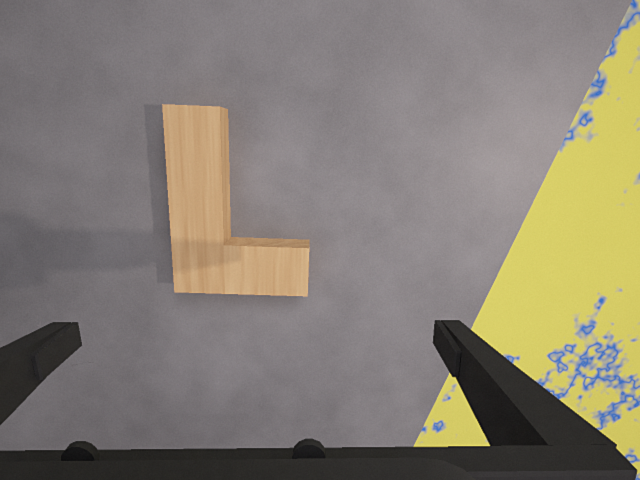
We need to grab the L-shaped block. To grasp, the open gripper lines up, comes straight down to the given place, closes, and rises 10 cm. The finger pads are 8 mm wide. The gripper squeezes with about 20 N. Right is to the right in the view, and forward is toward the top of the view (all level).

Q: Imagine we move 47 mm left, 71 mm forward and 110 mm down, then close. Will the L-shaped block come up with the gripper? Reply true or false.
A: true

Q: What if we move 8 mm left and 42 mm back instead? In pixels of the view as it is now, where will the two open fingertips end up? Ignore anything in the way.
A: (77, 446) and (400, 443)

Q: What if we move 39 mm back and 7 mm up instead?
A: (88, 454) and (430, 451)

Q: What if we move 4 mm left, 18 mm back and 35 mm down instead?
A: (130, 331) and (395, 329)

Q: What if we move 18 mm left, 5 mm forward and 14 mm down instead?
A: (48, 299) and (369, 298)
